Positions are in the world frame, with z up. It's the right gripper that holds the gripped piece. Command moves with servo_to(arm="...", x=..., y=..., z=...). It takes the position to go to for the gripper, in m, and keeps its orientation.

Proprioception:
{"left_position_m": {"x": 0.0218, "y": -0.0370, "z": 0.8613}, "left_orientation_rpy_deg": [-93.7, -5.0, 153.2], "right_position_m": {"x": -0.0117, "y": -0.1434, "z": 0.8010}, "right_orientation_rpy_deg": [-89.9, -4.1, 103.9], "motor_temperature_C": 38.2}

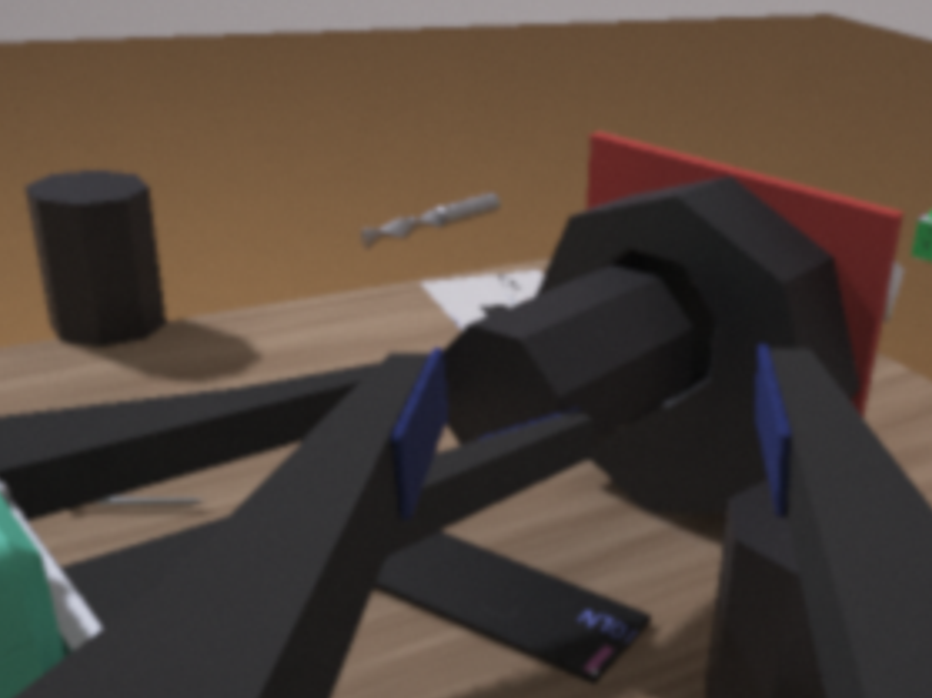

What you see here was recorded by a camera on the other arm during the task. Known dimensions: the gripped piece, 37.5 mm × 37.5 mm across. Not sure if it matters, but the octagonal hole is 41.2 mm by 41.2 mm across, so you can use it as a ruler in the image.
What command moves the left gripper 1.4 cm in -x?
servo_to(arm="left", x=0.0078, y=-0.0370, z=0.8613)
